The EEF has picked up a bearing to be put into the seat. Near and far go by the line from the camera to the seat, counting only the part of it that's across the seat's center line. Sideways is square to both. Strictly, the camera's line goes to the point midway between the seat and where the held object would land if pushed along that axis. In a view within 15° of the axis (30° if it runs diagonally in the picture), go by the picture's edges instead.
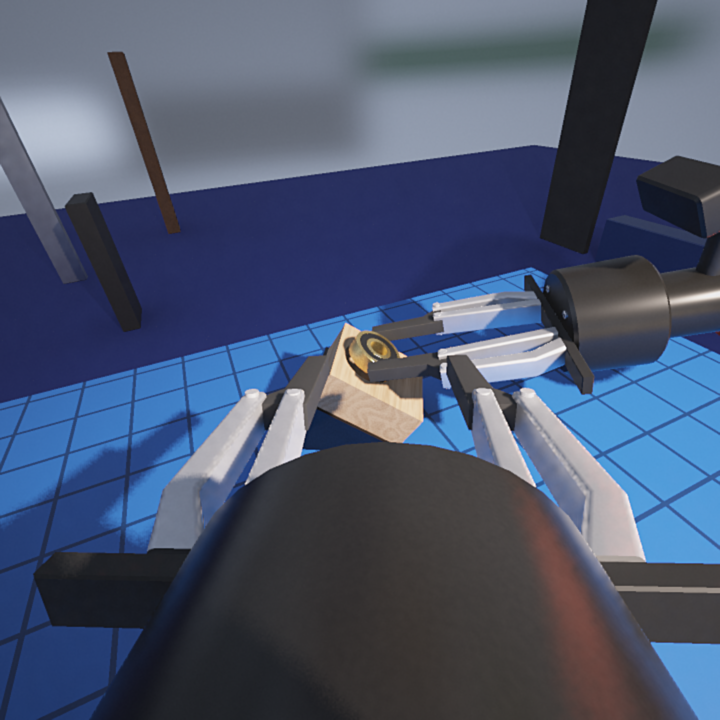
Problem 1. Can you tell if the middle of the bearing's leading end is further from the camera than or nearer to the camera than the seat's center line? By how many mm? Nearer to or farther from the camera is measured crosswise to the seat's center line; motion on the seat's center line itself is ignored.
0.0 mm
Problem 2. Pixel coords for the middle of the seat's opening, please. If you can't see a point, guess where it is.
[368, 362]
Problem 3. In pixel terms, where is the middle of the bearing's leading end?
[371, 358]
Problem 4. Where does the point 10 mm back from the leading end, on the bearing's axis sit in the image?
[378, 349]
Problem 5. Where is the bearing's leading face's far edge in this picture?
[378, 348]
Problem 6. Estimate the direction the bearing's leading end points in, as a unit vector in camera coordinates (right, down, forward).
[-0.50, 0.68, 0.54]
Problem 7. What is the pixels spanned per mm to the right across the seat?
1.4
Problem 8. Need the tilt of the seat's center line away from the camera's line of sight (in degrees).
56
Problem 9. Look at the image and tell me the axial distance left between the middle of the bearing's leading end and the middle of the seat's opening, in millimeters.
4.6
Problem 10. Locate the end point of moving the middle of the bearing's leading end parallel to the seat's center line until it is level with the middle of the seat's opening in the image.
[368, 362]
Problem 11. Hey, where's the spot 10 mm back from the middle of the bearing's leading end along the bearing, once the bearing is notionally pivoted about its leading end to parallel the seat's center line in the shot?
[378, 349]
